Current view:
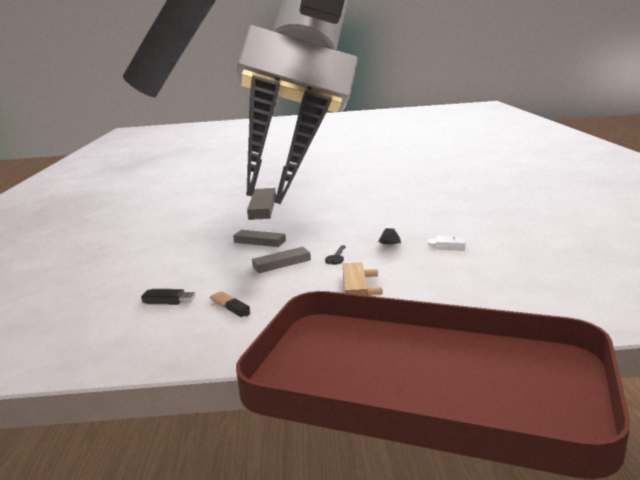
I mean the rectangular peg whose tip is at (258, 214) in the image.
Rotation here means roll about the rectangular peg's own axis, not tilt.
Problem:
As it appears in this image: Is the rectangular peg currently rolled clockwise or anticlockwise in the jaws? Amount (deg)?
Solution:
anticlockwise, 20 degrees

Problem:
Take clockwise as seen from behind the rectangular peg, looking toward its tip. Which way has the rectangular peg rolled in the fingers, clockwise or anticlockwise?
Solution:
clockwise

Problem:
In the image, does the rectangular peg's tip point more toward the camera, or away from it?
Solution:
toward

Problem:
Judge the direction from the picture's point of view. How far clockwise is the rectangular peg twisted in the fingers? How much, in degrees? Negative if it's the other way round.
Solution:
-20
